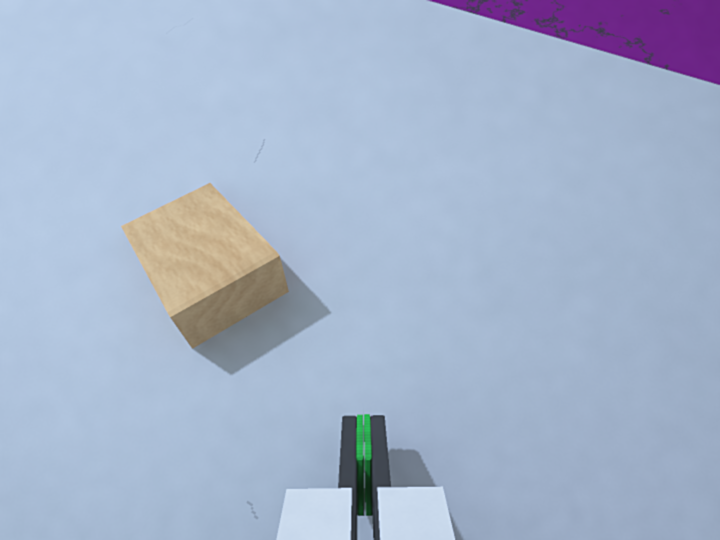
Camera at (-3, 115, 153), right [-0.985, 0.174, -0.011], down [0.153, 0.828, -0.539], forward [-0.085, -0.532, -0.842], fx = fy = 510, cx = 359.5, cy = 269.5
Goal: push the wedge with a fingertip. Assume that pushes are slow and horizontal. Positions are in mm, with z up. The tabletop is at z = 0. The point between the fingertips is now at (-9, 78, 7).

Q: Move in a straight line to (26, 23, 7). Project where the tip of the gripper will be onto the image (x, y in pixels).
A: (231, 290)

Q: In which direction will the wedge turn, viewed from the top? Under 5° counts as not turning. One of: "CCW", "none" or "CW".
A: none

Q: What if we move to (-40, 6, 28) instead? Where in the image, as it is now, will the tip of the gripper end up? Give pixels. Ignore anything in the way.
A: (420, 182)

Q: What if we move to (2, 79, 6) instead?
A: (327, 450)
